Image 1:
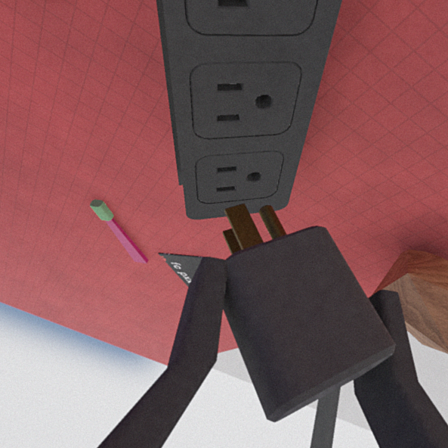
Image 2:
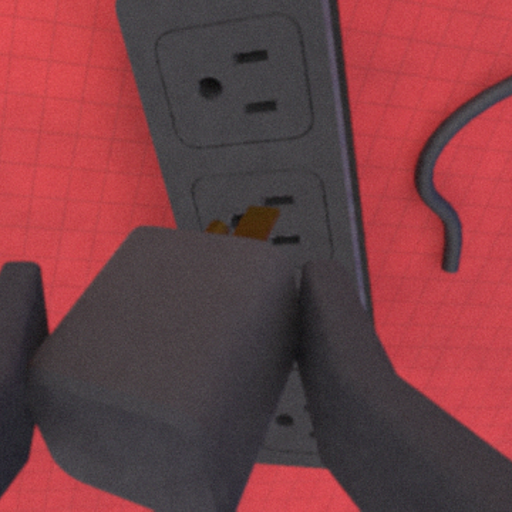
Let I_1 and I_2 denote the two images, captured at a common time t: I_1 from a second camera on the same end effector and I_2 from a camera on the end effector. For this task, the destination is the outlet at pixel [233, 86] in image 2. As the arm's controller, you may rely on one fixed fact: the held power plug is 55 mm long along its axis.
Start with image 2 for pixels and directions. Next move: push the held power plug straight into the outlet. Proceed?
Not yet. Swing the held power plug's back end 11.8° right and 5.4° towards the camera, pivoting on its tip. Turn it 2.2° counterclockwise, as seen from its back end. Move the held power plug 11 mm left and 18 mm towards the camera. Then guide it straight in.
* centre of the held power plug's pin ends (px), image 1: [247, 213]
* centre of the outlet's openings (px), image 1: [239, 178]
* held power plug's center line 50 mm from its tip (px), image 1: [323, 367]
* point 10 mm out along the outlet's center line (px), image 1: [243, 199]
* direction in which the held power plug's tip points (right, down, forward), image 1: [-0.44, -0.76, 0.47]
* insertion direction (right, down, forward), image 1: [-0.23, -0.81, 0.54]
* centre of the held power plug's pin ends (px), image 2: [246, 230]
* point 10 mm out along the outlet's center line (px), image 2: [227, 105]
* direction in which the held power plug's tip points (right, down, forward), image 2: [0.46, -0.53, 0.71]
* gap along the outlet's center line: 29 mm
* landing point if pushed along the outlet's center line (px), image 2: [261, 159]
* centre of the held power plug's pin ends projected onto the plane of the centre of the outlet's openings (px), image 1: [234, 144]

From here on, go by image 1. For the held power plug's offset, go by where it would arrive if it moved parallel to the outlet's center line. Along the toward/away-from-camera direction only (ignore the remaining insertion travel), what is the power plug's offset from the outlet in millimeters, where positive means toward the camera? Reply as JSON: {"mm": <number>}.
{"mm": 21}

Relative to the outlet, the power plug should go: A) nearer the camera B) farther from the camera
B
